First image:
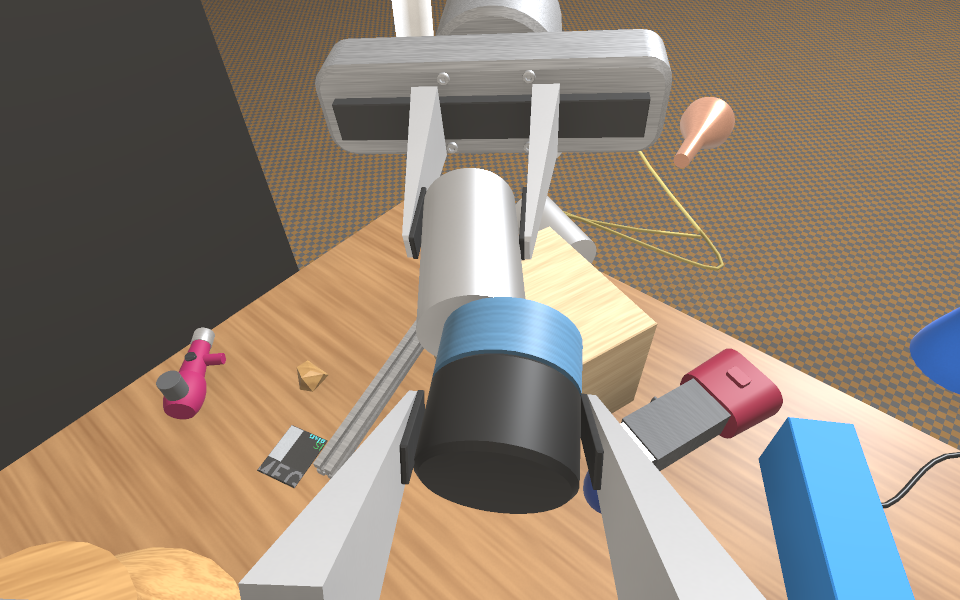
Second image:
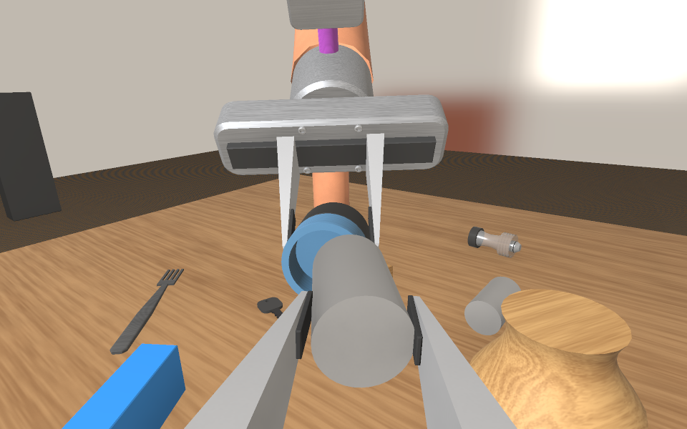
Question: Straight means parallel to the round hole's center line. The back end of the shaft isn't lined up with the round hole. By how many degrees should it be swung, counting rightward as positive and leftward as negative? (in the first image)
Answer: +9°

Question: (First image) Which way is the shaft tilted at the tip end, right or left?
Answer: Right

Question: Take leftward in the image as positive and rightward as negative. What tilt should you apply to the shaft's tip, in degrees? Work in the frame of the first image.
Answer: 9°

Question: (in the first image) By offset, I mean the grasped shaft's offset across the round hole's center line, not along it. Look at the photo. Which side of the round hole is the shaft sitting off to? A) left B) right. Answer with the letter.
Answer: A

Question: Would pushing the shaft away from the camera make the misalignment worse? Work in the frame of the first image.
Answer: Yes

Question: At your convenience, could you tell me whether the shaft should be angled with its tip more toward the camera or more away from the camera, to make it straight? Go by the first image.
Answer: Away

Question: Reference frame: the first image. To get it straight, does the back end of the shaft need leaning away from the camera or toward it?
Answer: Toward the camera

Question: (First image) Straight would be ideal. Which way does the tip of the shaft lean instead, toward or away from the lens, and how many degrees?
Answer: Toward the lens, 2°
